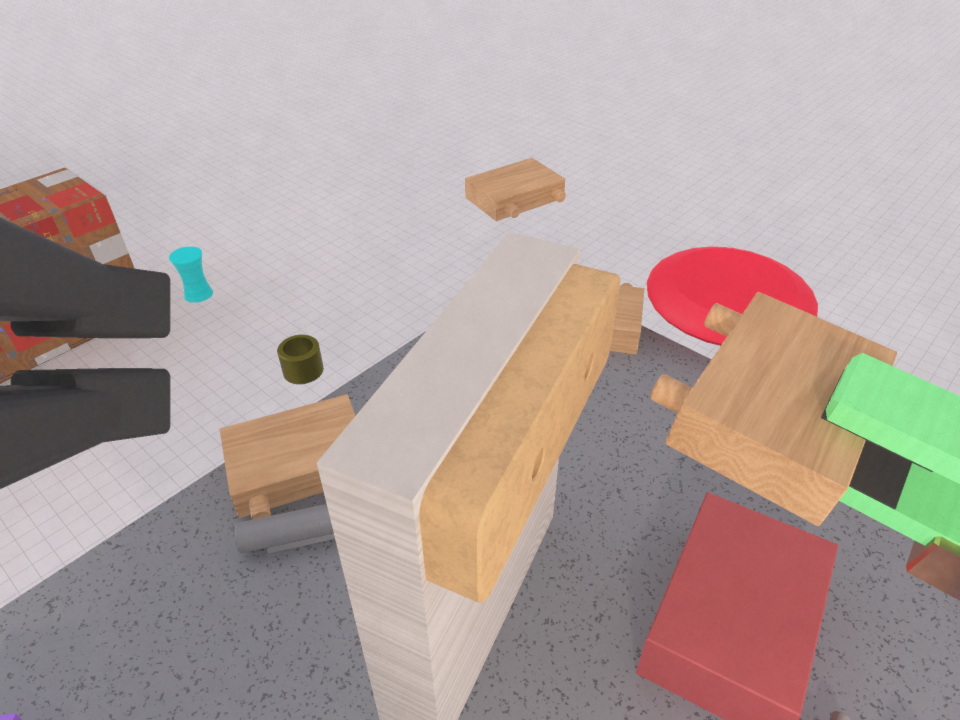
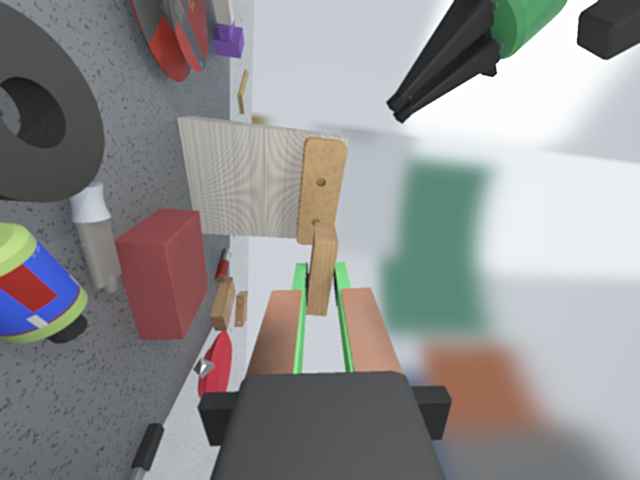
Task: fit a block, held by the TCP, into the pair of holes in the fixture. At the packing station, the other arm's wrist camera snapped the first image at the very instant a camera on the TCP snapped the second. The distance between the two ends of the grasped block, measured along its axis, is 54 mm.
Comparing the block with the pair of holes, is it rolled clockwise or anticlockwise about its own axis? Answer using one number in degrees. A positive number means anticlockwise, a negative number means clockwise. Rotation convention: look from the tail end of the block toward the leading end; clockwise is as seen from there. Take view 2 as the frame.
-1
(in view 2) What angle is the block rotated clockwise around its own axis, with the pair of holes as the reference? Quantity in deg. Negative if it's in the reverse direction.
+1
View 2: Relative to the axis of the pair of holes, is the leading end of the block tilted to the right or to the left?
right
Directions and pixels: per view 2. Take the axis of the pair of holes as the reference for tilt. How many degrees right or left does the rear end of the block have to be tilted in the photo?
3° right.
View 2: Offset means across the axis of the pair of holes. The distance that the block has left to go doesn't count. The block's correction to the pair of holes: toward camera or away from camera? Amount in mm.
Toward camera, 36.9 mm.
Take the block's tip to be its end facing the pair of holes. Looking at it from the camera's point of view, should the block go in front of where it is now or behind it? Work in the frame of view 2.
front
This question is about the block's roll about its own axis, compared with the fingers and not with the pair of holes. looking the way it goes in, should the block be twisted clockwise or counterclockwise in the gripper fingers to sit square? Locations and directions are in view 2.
counterclockwise
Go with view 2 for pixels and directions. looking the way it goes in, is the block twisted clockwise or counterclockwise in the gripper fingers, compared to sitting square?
clockwise
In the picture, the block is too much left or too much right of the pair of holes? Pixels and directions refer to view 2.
Too much left
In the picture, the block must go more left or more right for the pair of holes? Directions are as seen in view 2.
More right
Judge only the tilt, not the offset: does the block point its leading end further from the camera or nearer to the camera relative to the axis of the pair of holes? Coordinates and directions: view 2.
further
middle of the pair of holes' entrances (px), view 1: (566, 412)
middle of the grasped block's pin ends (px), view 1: (684, 347)
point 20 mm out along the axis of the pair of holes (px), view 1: (634, 433)
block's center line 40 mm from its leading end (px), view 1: (812, 409)
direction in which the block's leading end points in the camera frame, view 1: [-0.82, -0.45, 0.36]
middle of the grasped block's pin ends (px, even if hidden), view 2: (320, 250)
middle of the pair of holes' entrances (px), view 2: (318, 204)
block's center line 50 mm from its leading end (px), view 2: (320, 278)
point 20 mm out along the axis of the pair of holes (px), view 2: (320, 213)
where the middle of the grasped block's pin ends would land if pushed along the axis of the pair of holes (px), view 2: (317, 236)
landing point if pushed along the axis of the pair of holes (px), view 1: (606, 326)
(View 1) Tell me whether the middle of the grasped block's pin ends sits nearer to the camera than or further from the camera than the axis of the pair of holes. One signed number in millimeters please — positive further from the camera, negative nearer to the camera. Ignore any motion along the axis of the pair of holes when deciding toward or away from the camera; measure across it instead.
+24.7
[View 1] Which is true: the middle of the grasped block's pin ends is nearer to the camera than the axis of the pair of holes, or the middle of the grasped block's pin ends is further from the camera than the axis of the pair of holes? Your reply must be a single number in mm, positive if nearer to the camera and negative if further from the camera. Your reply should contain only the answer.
-24.7
